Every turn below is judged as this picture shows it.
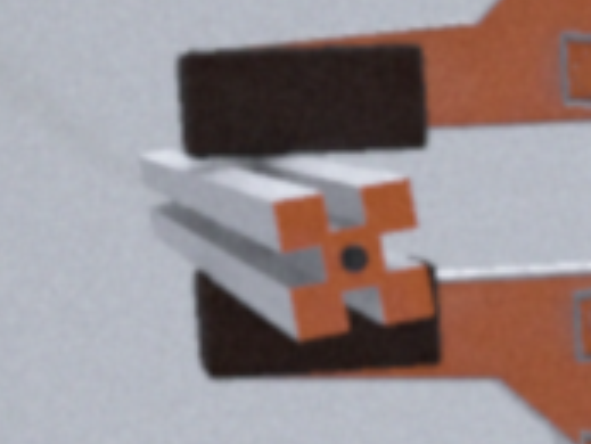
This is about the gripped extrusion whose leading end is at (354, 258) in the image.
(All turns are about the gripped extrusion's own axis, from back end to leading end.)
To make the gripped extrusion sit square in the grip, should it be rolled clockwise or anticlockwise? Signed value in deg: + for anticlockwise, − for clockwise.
-7.0
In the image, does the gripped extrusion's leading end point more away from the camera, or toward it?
toward
